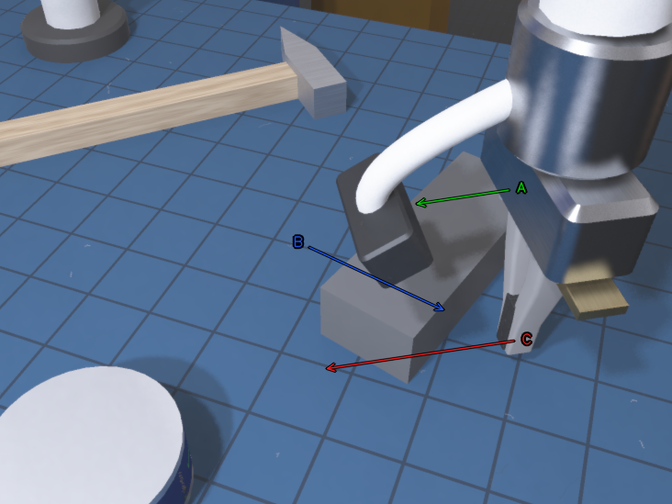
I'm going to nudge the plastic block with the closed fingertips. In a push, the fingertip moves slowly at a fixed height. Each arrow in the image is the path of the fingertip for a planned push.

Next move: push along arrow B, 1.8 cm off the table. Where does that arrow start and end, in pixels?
From (309, 247) to (442, 309)

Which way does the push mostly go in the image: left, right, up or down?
right

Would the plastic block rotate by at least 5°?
Yes
